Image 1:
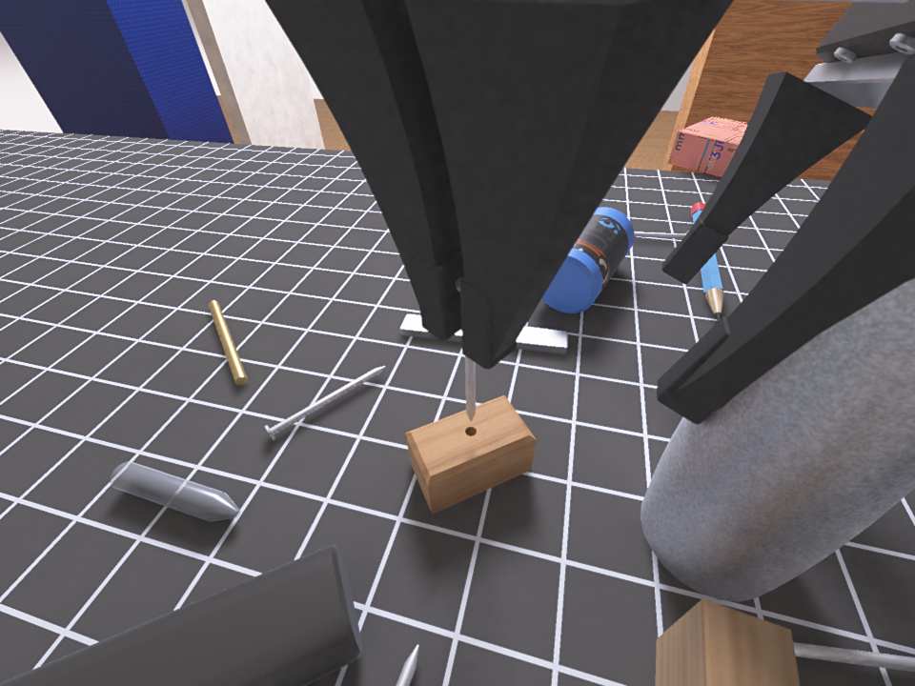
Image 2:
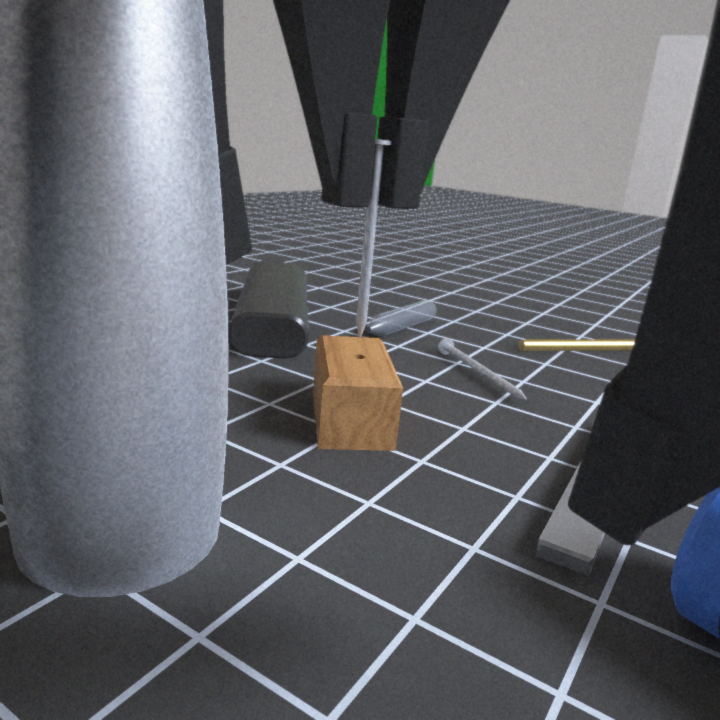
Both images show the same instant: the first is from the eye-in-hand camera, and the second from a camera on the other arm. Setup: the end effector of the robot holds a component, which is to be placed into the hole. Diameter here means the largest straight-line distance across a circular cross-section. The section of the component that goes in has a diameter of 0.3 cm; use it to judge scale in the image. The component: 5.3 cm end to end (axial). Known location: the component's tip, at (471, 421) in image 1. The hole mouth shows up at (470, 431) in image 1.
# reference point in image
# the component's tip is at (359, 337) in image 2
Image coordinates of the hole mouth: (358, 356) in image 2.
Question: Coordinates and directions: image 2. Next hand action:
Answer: It's lined up and straight, so slide it straight in.
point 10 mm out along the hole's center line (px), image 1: (470, 412)
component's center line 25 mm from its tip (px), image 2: (367, 250)
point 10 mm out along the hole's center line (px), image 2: (361, 323)
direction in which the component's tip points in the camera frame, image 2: [-0.09, 0.94, 0.34]
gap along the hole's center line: 5.7 mm
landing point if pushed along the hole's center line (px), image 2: (358, 356)
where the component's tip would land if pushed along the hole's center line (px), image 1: (471, 431)

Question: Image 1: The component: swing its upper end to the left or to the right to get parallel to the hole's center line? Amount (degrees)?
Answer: 0 deg
